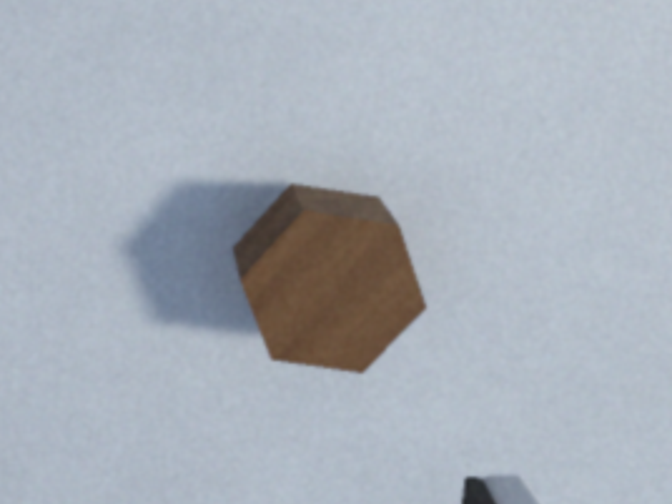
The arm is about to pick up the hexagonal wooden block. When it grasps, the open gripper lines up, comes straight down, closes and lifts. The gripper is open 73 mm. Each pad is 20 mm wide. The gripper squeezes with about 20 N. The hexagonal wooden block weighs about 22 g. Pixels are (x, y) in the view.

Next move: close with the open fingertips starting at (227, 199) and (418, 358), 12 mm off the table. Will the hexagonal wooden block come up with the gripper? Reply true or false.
true
